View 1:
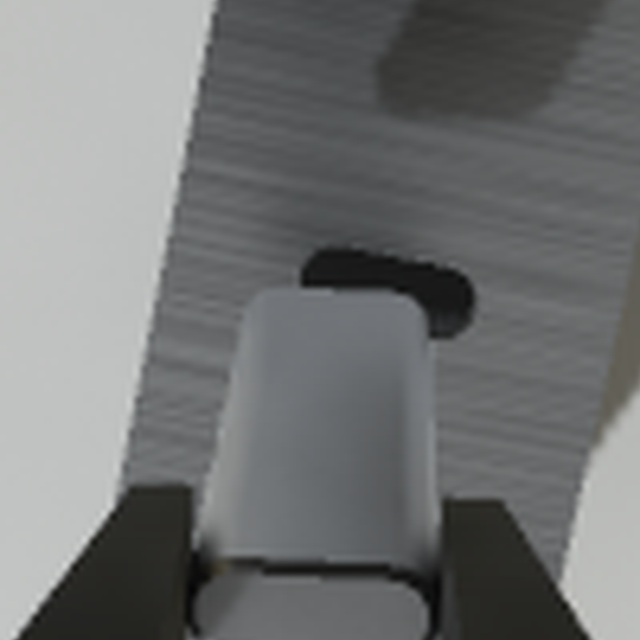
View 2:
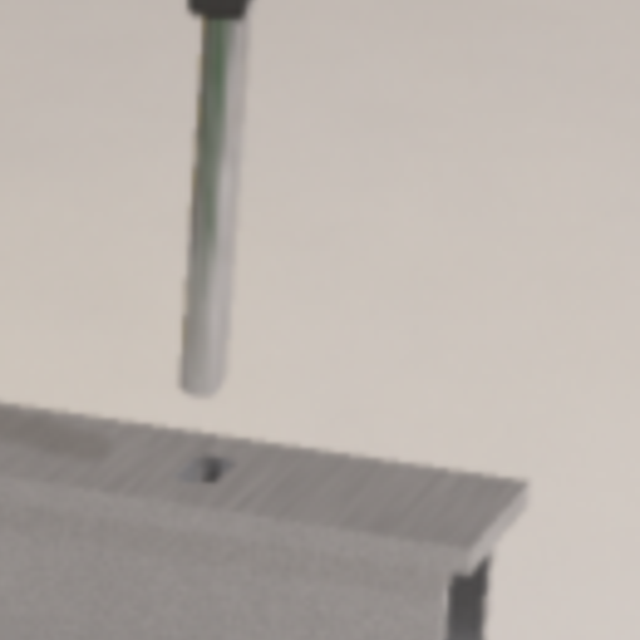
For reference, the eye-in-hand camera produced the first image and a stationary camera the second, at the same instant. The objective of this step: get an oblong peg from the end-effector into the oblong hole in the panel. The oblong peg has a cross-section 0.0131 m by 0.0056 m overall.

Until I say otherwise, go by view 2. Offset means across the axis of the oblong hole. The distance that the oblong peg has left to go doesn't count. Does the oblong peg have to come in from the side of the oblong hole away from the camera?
No

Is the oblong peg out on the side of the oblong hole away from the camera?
No

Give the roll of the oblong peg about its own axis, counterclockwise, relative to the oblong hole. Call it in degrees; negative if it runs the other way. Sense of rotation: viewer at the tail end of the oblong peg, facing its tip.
9

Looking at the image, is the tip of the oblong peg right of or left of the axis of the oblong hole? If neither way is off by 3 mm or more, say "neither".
neither

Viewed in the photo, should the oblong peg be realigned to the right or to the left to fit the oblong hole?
Right
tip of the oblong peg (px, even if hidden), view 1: [336, 325]
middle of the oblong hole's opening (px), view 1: [388, 293]
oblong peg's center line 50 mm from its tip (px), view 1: [317, 548]
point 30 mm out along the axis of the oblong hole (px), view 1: [391, 403]
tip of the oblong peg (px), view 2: [203, 384]
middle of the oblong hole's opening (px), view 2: [205, 469]
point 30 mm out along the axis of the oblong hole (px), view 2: [220, 256]
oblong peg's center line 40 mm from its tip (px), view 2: [222, 94]
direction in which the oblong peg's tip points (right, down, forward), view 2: [-0.01, 0.96, 0.28]
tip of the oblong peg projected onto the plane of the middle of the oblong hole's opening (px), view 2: [196, 476]
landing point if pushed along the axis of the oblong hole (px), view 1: [338, 282]

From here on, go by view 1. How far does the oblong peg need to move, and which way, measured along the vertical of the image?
1 mm toward the bottom

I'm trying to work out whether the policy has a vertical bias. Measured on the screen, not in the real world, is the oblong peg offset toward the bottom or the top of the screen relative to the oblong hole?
Top
